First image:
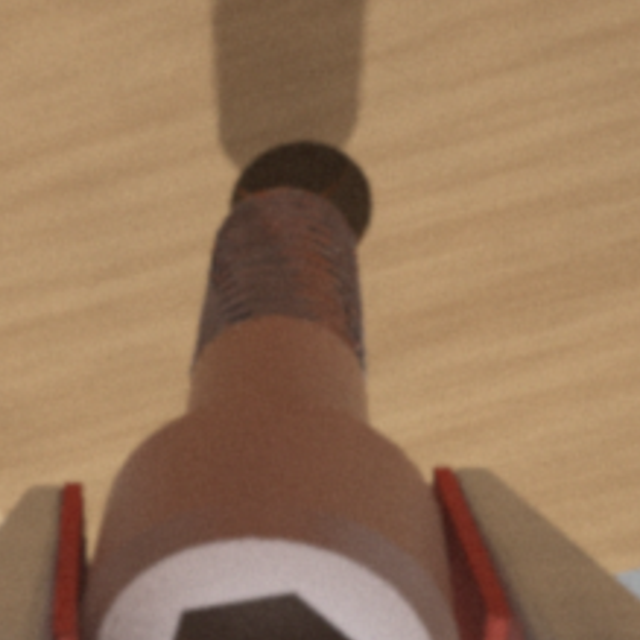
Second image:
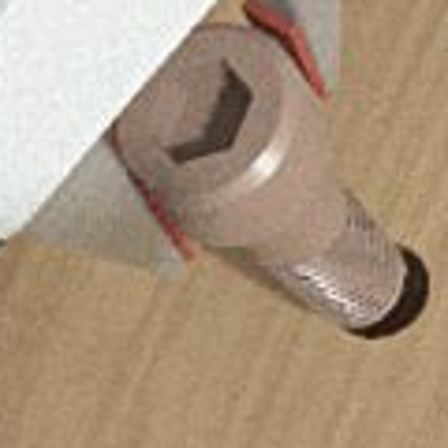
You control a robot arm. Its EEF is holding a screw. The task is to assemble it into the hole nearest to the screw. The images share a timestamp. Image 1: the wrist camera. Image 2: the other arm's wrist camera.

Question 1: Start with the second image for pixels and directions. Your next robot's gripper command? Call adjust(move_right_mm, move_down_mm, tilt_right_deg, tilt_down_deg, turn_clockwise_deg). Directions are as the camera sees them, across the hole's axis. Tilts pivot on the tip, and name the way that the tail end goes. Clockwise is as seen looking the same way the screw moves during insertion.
adjust(0.9, -3.4, 3, -5, 0)
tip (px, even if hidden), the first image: [284, 252]
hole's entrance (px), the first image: [301, 208]
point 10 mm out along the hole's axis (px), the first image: [307, 237]
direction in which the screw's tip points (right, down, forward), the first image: [0.11, -0.44, 0.89]
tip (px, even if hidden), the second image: [356, 279]
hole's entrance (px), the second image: [378, 289]
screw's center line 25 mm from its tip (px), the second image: [312, 233]
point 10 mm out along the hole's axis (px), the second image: [365, 268]
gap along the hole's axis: 12.5 mm
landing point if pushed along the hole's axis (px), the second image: [372, 305]
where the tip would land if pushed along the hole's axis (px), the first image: [277, 215]
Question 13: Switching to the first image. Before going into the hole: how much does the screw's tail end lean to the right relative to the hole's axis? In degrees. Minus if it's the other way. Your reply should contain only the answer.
-6
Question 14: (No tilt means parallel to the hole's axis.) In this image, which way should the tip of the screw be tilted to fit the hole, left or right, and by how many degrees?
Left, 6 degrees
